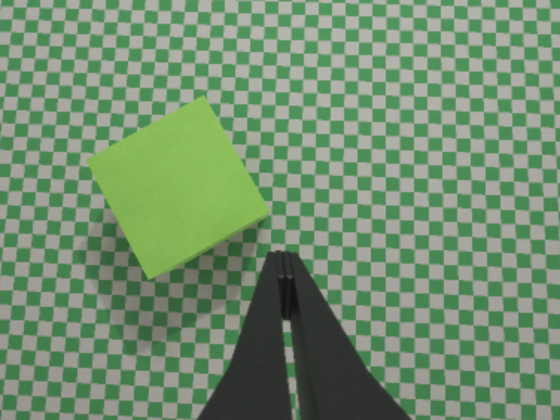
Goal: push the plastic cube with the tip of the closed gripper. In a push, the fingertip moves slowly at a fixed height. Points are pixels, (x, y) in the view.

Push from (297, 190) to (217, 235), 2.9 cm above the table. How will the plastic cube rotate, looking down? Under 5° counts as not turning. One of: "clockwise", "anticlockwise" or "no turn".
clockwise
